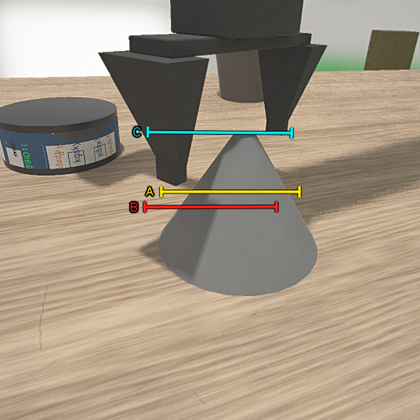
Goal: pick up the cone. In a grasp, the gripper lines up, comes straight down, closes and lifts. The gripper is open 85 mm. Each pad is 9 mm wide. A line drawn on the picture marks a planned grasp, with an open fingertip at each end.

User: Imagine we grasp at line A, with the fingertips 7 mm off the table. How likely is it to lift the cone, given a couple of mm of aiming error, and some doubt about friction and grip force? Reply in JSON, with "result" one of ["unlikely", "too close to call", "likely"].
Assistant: {"result": "unlikely"}
